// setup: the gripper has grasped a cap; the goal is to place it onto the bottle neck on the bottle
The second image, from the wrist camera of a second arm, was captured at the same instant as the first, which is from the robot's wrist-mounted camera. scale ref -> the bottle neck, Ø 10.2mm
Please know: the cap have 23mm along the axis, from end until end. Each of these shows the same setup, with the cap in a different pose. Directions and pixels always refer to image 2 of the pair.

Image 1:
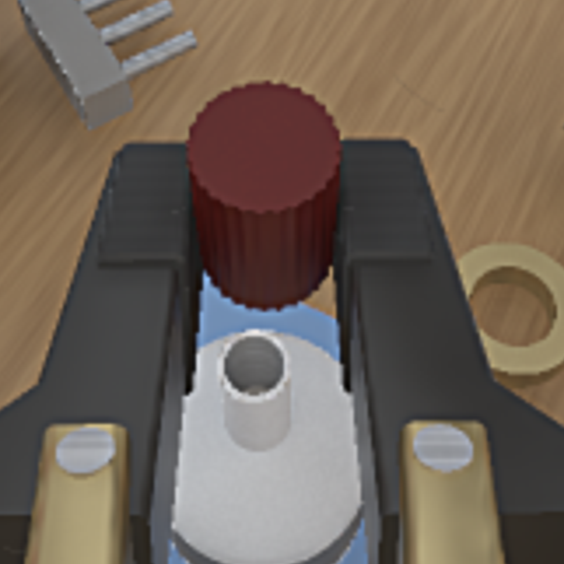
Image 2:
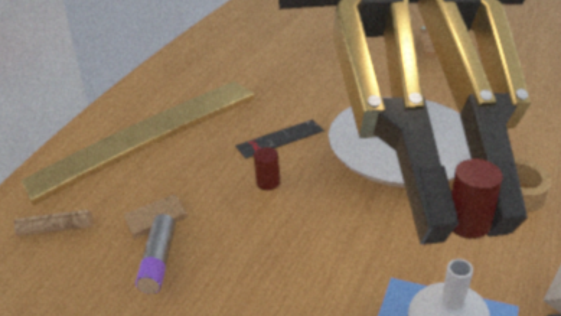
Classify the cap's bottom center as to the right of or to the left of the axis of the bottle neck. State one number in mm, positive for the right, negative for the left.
-0.6
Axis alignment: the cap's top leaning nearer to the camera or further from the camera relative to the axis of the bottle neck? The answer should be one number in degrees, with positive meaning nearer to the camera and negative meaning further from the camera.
0
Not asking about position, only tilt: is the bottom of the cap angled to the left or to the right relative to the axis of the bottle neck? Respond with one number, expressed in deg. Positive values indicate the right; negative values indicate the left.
0
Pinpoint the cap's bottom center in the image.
[468, 223]
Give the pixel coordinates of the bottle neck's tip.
[460, 268]
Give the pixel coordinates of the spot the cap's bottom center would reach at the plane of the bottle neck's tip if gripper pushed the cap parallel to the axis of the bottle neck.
[457, 274]
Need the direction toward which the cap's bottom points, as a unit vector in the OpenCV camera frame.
[-0.05, 0.71, 0.70]

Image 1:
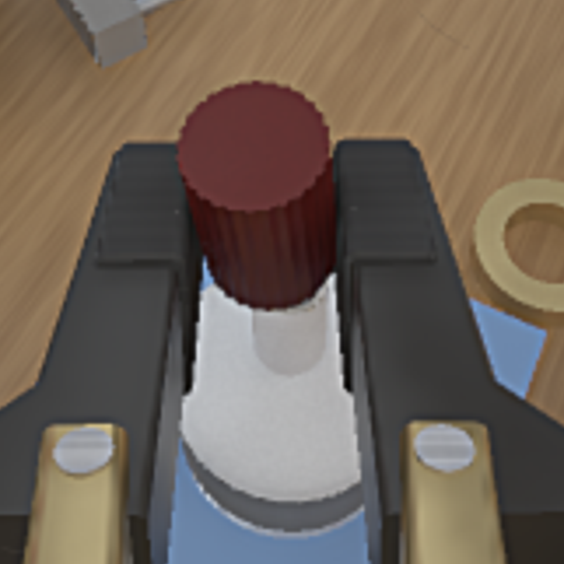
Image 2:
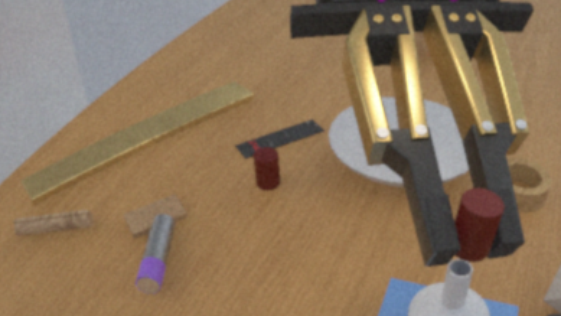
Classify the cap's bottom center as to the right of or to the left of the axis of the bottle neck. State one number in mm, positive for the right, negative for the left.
1.4
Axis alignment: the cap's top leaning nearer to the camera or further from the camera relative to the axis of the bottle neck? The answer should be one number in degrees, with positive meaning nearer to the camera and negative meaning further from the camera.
-2
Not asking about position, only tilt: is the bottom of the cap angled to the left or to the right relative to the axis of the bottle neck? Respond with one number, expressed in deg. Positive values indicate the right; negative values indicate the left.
-4
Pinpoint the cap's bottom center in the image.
[468, 247]
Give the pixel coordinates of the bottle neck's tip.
[460, 268]
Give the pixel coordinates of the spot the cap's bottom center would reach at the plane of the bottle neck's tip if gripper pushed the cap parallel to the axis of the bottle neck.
[464, 265]
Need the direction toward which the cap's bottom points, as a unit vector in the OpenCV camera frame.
[-0.12, 0.71, 0.70]

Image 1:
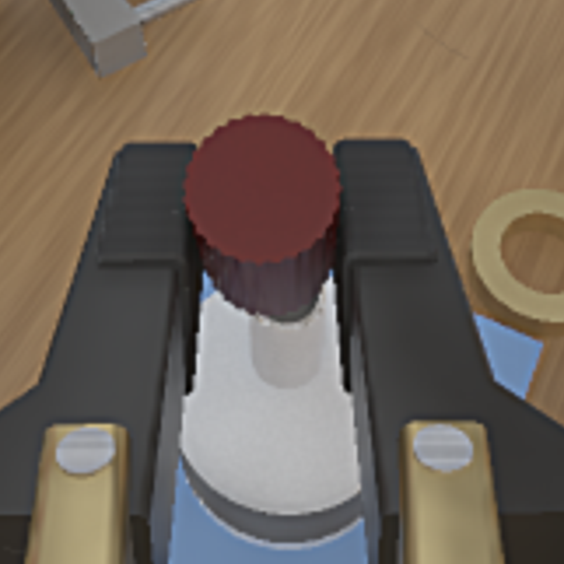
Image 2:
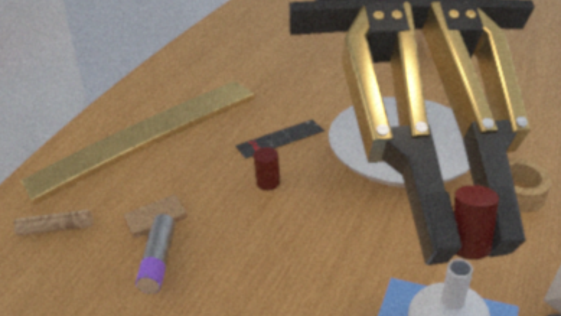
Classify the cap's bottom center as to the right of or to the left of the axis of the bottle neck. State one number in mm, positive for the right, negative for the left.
2.0
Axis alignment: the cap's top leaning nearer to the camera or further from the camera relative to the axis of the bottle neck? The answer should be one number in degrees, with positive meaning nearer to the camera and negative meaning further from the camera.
-10
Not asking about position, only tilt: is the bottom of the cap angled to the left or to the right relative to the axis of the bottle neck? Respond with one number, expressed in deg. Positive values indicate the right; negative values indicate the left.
4
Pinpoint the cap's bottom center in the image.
[470, 248]
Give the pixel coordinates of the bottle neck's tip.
[460, 268]
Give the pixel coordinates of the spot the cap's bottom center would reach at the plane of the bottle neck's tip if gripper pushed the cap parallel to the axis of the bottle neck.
[465, 267]
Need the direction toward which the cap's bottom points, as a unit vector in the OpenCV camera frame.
[-0.03, 0.83, 0.56]

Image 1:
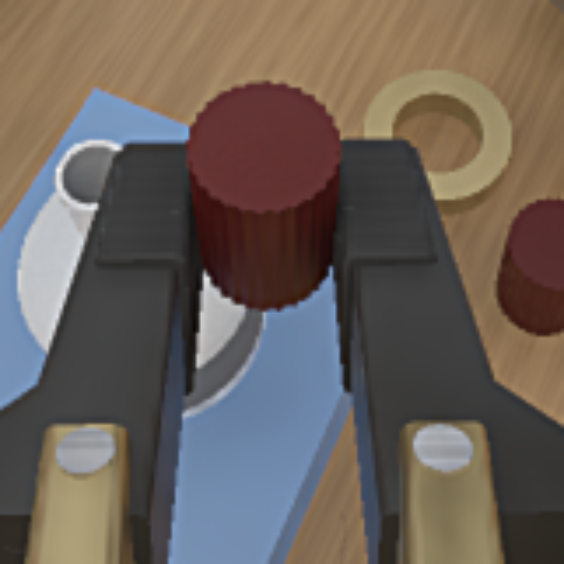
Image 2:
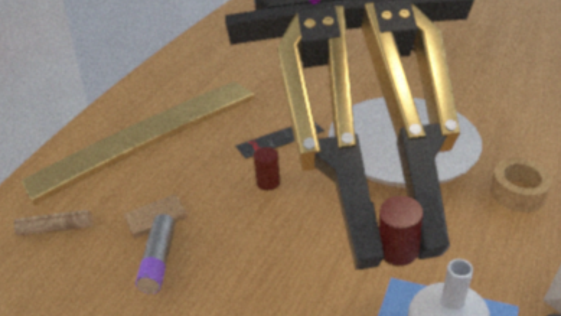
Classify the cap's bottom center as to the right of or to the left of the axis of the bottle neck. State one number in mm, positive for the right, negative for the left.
-25.3
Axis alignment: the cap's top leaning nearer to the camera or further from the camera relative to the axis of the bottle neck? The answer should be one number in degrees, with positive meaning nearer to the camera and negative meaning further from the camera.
6
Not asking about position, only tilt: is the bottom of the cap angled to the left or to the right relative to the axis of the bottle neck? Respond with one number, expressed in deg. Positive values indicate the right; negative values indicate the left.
2
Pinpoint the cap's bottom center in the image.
[398, 250]
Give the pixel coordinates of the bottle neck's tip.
[460, 268]
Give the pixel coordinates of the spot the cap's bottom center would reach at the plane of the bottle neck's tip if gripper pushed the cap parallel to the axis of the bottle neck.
[398, 253]
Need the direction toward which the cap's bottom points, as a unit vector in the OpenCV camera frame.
[-0.01, 0.63, 0.77]

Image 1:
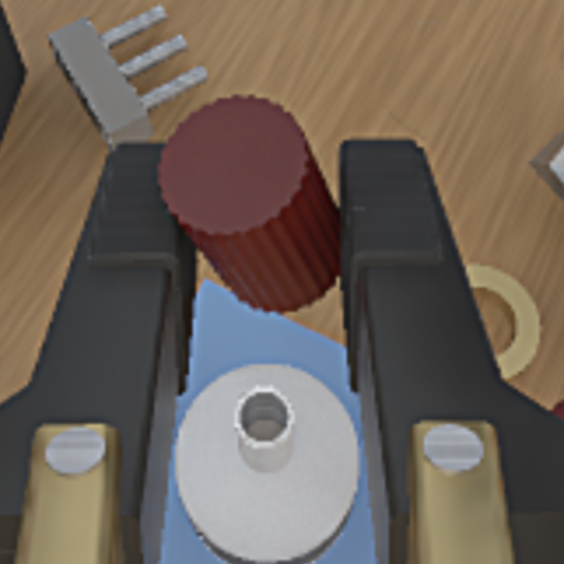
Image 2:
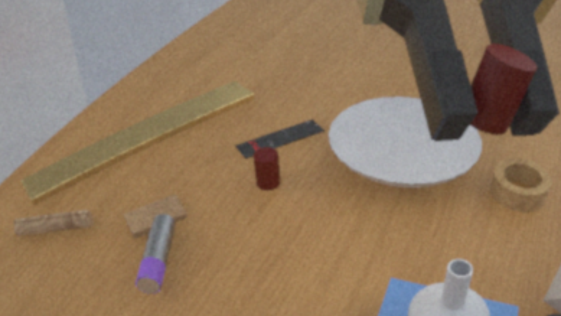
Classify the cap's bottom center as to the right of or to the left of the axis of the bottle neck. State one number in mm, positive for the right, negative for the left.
-2.5
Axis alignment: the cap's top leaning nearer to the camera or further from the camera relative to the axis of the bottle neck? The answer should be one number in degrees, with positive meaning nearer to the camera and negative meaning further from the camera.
-5
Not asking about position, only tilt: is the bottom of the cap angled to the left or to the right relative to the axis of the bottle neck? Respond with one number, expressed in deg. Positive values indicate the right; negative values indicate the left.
-12
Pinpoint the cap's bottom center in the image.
[483, 120]
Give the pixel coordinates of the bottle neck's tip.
[460, 268]
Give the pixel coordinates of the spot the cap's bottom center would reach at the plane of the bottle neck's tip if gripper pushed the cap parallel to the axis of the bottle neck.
[453, 272]
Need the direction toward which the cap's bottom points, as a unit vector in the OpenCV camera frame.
[-0.28, 0.70, 0.66]
